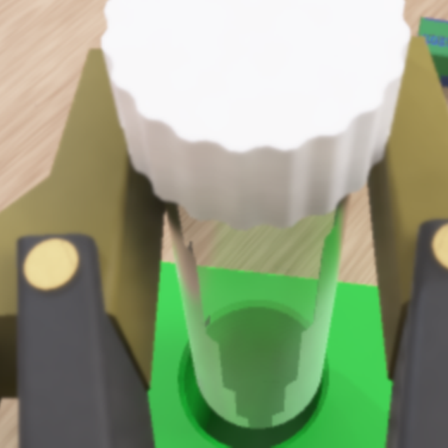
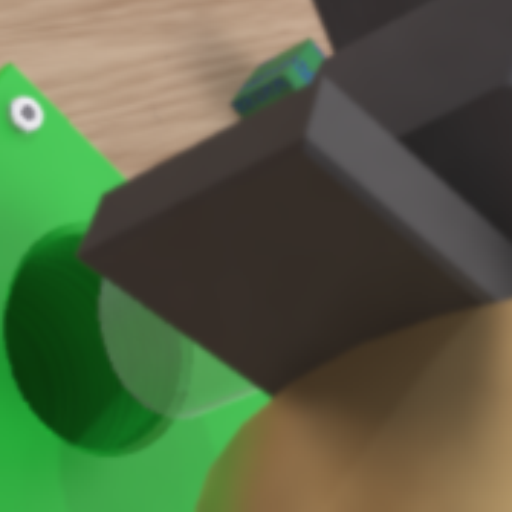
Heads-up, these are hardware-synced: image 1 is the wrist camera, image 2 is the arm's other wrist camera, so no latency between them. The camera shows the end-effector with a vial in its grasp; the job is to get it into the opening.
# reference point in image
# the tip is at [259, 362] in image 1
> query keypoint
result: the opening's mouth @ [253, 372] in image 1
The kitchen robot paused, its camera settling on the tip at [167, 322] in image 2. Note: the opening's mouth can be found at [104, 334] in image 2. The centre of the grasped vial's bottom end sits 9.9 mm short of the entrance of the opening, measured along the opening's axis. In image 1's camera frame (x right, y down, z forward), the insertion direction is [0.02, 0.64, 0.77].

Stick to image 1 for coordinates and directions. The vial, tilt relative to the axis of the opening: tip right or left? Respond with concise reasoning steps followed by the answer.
Tip at [259, 362]
50 mm back along its center line: [258, 236]
If it were straight, that would be at [239, 236]
The difference has a component of 18.4 px right
At about 7.45 px/mm, that's 18.4 / 7.45 = 2.5 mm
Its back end leans asin(2.5 / 50) = 3° that way, so its tip points left
=> Left
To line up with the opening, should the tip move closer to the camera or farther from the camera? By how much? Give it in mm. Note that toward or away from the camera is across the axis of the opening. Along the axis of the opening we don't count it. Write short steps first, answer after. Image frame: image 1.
Image 1: tip at [259, 362], opening at [253, 372]
Image 2: tip at [167, 322], opening at [104, 334]
Let g be the gap along the axis, d the offset away from image 1's camera, and s the offset to the right in image 1
s ≈ 1.3 mm
In image 1 it looks 1.6 mm out along the axis: 0.31 g + 0.95 d - 0.01 s = 1.6
In image 2 it looks 6.9 mm out along the axis: 0.7 g + 0.48 d + 0.53 s = 6.9
Solving: g = 9.9 mm, d = -1.5 mm
=> Farther, 1.5 mm
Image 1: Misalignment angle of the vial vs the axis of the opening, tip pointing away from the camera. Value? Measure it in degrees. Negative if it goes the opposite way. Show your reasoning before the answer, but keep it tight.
If it were straight, the vial would be seen about 19° from end-on
It's seen about 18° from end-on
Its back end leans 19 - 18 = 1° closer to the camera, so its tip points farther from the camera
=> +1
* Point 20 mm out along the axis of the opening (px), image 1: [246, 334]
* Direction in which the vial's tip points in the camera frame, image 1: [-0.03, 0.64, 0.77]
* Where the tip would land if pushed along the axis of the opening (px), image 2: [110, 350]
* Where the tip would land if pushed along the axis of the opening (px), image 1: [261, 379]
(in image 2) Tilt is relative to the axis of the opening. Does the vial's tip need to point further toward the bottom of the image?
Yes
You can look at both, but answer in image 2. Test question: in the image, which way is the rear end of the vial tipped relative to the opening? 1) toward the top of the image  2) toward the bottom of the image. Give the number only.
2
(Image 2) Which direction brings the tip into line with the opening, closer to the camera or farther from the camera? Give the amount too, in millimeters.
Farther, 0.1 mm
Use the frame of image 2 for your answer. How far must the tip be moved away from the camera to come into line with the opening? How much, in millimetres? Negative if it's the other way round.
+0.1
